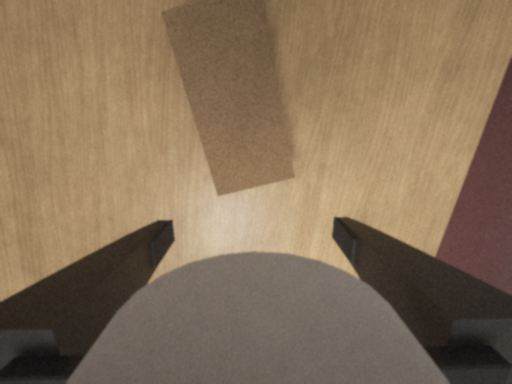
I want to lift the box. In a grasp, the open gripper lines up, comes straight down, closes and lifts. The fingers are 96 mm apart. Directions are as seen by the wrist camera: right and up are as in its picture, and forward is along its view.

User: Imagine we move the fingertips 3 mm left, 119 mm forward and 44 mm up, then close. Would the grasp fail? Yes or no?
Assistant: No
